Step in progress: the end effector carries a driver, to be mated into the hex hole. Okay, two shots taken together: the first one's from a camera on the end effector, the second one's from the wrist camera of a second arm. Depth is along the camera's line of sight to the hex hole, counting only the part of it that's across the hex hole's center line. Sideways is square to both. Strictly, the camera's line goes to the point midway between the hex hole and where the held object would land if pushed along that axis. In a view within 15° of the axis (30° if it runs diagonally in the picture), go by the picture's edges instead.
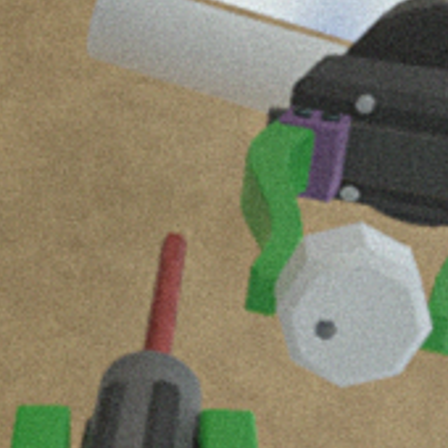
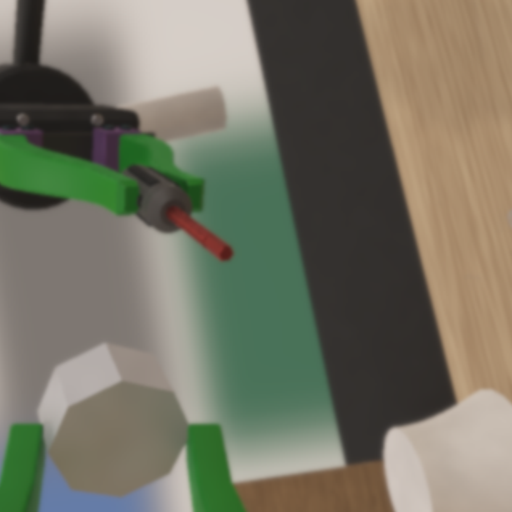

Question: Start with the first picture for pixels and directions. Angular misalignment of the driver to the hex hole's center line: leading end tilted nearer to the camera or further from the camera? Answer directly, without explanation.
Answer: Nearer
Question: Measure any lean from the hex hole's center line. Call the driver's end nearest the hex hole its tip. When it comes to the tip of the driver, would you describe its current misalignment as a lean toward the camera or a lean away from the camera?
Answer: Toward
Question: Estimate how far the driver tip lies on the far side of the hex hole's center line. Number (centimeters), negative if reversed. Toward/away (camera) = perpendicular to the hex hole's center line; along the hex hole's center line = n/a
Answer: -2.54
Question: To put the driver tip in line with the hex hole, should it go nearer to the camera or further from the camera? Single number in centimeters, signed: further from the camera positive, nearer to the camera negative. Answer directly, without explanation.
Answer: 2.54
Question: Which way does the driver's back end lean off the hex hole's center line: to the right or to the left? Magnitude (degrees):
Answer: 1° left
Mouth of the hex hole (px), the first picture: (325, 329)
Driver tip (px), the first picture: (174, 241)
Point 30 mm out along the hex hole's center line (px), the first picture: (335, 406)
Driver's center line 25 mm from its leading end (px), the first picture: (162, 320)
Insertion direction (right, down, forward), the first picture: [0.12, -0.38, 0.92]
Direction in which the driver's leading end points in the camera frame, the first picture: [0.13, -0.49, 0.86]
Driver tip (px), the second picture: (226, 254)
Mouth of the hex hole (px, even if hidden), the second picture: (127, 399)
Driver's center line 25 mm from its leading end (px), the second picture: (191, 226)
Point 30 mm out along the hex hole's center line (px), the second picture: (97, 330)
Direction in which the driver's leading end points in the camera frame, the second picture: [0.23, 0.39, -0.89]
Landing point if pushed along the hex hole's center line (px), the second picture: (263, 295)
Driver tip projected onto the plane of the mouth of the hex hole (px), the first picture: (182, 201)
